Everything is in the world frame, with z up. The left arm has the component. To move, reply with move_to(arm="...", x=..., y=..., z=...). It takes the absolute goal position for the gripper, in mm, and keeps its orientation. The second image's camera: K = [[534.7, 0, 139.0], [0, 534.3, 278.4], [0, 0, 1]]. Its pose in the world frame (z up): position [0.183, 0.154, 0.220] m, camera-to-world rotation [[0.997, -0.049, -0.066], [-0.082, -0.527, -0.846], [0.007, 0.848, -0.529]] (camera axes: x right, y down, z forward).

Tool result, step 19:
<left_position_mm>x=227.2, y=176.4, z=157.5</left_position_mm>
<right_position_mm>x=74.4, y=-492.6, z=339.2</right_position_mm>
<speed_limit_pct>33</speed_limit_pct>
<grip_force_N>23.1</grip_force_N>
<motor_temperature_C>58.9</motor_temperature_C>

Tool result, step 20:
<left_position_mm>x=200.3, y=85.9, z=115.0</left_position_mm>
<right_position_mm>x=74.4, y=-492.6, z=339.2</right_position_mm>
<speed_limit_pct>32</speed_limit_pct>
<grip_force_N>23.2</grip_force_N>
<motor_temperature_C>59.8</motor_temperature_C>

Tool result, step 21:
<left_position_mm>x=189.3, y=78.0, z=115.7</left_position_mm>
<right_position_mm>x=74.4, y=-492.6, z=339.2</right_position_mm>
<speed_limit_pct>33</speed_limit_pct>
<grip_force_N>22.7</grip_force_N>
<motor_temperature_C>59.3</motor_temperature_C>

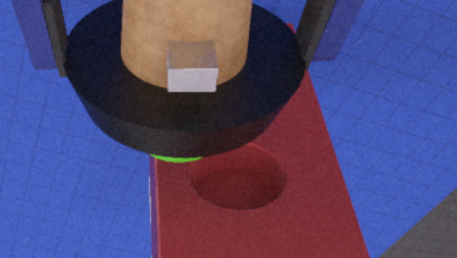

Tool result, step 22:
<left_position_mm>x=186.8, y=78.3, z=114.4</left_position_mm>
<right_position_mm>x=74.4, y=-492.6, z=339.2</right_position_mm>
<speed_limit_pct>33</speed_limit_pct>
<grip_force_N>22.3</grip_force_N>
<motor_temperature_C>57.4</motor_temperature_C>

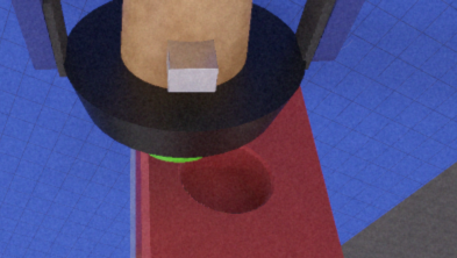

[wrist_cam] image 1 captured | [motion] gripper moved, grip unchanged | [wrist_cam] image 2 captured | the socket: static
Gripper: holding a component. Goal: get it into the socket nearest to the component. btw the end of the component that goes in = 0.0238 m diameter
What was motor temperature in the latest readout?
57.4 C

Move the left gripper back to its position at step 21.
move_to(arm="left", x=189.3, y=78.0, z=115.7)
